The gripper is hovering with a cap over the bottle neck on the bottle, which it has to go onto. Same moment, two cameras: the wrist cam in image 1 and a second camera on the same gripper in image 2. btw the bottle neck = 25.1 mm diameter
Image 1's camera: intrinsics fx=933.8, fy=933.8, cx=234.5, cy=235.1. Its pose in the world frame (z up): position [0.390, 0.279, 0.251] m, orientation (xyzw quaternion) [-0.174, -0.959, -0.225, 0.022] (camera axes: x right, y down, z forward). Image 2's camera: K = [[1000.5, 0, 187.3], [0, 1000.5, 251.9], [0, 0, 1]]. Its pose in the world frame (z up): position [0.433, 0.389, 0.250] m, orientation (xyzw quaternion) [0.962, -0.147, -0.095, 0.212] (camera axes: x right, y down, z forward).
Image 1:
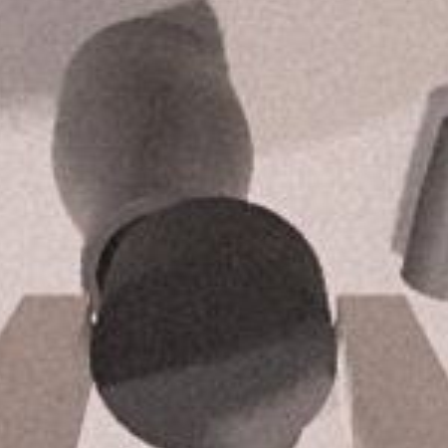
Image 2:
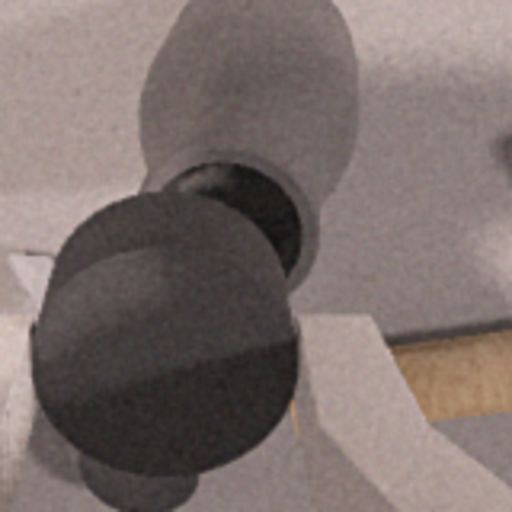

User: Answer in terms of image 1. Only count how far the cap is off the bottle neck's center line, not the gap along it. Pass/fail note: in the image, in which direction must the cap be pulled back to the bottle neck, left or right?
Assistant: Left
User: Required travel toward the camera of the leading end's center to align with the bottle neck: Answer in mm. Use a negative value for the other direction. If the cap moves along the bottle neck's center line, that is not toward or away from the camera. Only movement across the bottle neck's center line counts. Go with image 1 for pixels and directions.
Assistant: -2.4
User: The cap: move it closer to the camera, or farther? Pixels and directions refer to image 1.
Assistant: Farther
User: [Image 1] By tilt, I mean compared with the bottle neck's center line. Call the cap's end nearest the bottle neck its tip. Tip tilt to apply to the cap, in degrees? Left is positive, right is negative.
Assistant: +7°
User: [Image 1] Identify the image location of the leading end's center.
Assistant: (216, 296)
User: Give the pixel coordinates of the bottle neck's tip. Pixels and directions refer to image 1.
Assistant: (167, 275)
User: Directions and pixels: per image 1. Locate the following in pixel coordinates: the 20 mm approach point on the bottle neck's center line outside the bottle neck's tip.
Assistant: (176, 349)
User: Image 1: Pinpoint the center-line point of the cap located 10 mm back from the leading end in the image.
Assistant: (214, 337)
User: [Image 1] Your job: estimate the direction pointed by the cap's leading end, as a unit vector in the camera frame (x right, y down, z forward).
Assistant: [0.00, -0.43, 0.90]
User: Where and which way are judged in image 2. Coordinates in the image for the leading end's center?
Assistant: (167, 300)
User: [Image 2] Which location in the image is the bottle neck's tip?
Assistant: (223, 235)
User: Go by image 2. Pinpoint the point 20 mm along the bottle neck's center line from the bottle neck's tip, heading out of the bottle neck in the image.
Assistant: (208, 310)
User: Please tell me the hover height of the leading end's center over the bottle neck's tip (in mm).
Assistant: 12.8
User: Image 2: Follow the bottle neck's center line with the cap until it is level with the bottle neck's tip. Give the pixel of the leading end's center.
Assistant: (180, 254)
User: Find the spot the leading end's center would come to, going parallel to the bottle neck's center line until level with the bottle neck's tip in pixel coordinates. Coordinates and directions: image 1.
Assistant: (206, 253)
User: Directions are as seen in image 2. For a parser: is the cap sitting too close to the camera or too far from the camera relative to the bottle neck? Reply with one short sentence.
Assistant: It is too far from the camera.
